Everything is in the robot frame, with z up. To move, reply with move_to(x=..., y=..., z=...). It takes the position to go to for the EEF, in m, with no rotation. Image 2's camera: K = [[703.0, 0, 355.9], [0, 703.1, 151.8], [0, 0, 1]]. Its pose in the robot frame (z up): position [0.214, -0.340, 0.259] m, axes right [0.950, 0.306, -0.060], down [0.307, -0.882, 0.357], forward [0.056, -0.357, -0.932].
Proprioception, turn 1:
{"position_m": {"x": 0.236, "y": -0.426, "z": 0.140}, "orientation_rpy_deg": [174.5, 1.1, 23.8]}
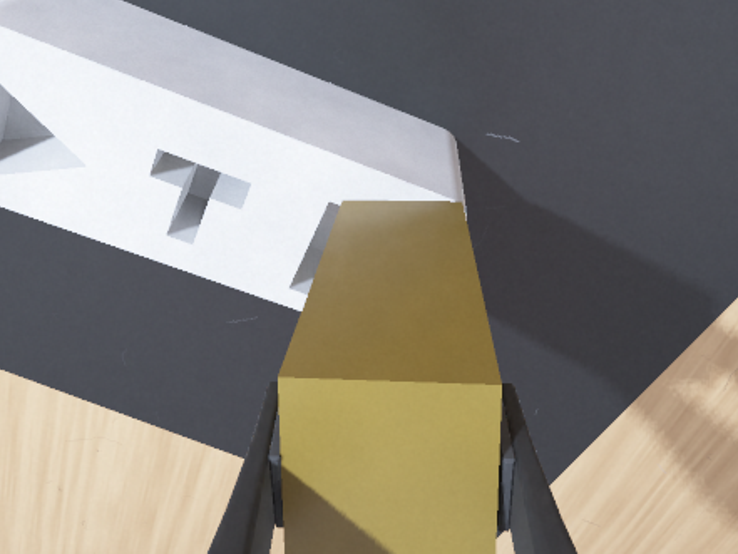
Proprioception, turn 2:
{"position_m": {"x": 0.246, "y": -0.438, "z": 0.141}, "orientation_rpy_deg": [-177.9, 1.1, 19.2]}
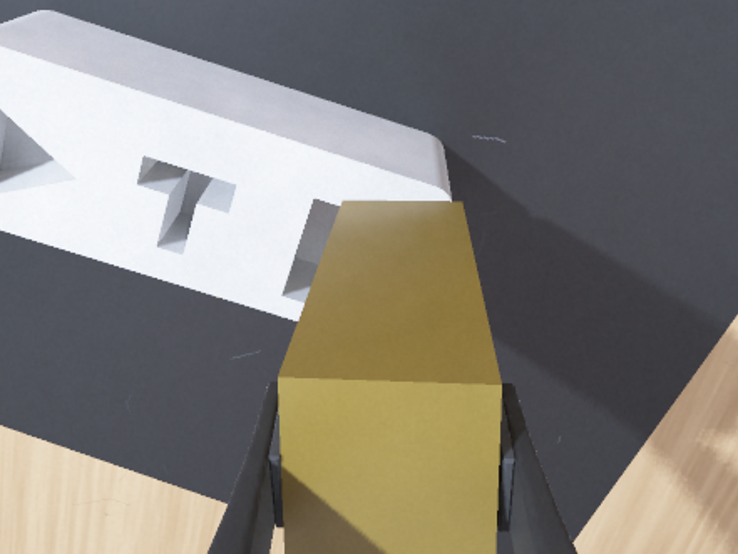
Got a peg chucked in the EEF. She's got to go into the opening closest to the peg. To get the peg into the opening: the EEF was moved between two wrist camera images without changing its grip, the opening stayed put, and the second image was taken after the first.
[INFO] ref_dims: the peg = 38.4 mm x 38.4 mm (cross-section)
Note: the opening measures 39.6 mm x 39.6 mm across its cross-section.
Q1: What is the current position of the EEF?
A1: {"x": 0.246, "y": -0.438, "z": 0.141}
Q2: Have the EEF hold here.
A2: move_to(x=0.246, y=-0.438, z=0.141)
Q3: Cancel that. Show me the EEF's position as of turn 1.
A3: {"x": 0.236, "y": -0.426, "z": 0.140}
